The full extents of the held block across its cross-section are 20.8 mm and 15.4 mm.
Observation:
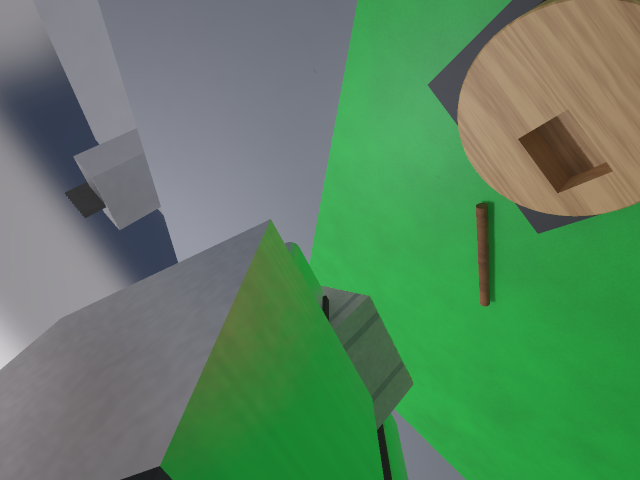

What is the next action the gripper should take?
Turn the held block 20 degrees counterclockwise, as seen from its tail end. Shift the held block 6 mm right and 1 mm away from the camera. Then guide it straight in.

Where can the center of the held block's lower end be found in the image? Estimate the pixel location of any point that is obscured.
x=365, y=330

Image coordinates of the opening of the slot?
x=562, y=154

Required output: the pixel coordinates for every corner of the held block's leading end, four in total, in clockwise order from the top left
x=321, y=285, x=370, y=296, x=411, y=378, x=361, y=357

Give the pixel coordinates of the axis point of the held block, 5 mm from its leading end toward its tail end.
x=348, y=348

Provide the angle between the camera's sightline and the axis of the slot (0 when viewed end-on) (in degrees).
30 degrees

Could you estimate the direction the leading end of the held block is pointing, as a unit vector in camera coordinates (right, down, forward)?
[0.70, -0.56, 0.45]

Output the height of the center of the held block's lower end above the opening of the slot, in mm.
87 mm

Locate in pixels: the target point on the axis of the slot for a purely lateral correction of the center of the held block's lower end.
x=386, y=353

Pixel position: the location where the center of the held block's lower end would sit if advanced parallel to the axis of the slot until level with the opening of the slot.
x=548, y=140
